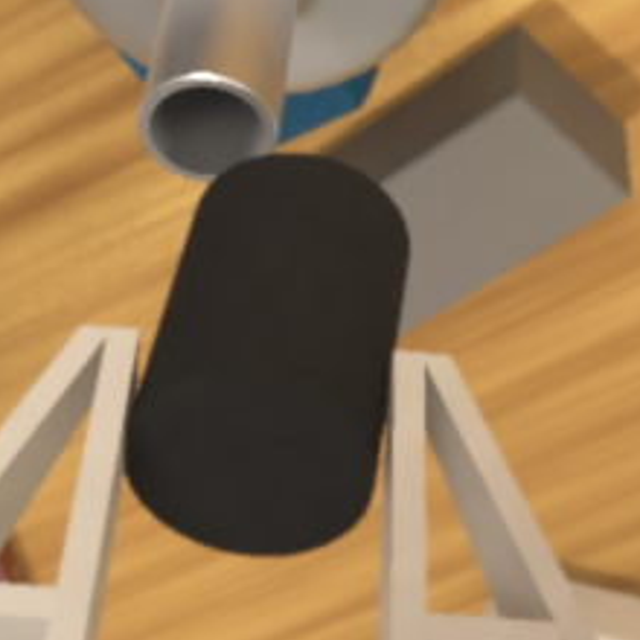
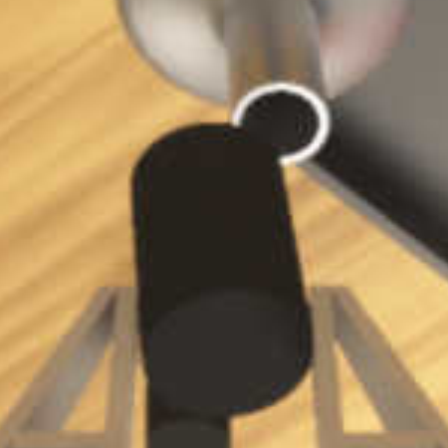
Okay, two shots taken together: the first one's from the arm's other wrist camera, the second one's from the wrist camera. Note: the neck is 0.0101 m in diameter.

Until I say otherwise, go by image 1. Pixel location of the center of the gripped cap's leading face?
[301, 238]

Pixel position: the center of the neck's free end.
[207, 131]

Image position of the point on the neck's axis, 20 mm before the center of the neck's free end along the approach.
[168, 333]

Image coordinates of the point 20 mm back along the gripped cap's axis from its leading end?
[252, 449]

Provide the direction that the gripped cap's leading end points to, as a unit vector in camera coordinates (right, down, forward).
[0.08, -0.58, 0.81]

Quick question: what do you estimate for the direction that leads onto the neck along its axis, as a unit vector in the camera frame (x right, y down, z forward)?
[0.02, -0.64, 0.77]

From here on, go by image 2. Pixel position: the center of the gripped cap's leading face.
[206, 180]

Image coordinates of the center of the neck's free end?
[279, 124]

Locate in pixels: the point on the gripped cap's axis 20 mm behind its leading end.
[227, 340]

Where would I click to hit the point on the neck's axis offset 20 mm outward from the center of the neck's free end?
[292, 257]

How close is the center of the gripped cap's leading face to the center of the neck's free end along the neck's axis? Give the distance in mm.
9.5 mm

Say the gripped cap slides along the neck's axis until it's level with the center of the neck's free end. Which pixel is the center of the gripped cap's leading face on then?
[204, 121]

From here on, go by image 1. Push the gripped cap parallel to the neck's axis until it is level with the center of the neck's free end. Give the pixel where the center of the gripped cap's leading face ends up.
[312, 149]

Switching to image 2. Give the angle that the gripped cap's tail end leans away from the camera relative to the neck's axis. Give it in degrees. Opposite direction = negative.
4

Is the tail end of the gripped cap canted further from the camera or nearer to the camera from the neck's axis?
further

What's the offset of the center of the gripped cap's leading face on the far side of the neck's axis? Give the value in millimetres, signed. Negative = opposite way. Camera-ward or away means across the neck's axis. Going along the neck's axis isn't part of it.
-1.0

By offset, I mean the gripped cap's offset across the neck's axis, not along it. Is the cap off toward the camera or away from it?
toward

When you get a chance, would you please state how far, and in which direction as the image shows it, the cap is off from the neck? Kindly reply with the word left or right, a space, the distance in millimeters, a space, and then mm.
left 7.6 mm

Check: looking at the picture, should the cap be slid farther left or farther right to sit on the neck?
Farther right

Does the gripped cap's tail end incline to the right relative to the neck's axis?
yes

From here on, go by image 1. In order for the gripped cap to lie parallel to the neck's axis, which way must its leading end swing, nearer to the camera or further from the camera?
nearer

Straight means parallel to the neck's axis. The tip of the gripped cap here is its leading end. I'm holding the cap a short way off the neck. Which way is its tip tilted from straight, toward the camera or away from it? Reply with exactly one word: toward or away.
away
